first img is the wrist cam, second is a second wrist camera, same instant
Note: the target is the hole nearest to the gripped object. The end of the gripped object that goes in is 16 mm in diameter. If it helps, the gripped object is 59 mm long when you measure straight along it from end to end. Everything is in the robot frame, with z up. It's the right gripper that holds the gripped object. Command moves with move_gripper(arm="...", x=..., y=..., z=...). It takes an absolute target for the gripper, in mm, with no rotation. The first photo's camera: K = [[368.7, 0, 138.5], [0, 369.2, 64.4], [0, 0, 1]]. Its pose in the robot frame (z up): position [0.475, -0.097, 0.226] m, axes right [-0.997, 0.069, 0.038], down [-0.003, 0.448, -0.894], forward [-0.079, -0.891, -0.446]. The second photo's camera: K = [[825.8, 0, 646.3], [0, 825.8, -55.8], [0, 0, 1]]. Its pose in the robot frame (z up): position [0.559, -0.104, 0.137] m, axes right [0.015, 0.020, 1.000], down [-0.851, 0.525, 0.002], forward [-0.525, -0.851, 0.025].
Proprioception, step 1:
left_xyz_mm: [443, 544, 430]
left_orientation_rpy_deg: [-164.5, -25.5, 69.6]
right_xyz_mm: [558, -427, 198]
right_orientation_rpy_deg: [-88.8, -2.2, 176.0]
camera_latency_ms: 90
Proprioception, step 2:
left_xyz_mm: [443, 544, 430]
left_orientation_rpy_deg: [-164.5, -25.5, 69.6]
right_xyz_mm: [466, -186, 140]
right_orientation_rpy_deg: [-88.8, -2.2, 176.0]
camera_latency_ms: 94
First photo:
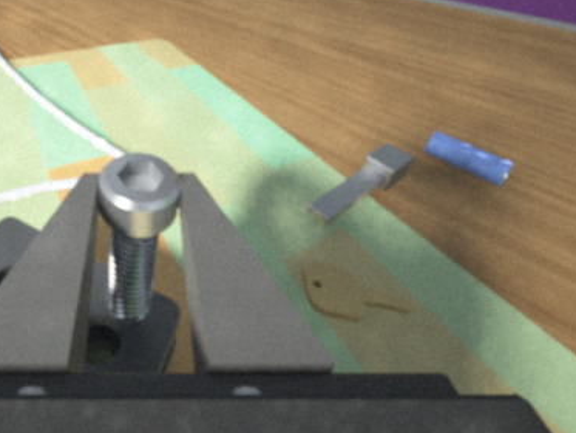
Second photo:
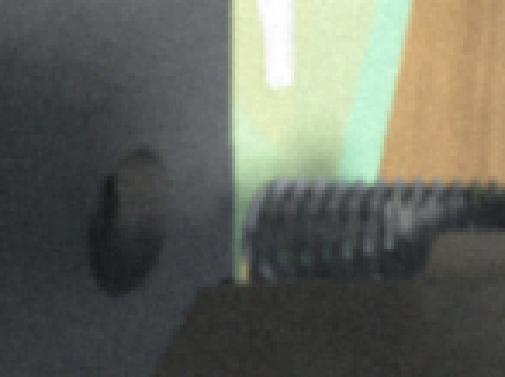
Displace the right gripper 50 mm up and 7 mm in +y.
move_gripper(arm="right", x=466, y=-179, z=190)

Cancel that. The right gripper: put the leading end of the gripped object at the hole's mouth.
move_gripper(arm="right", x=477, y=-180, z=130)
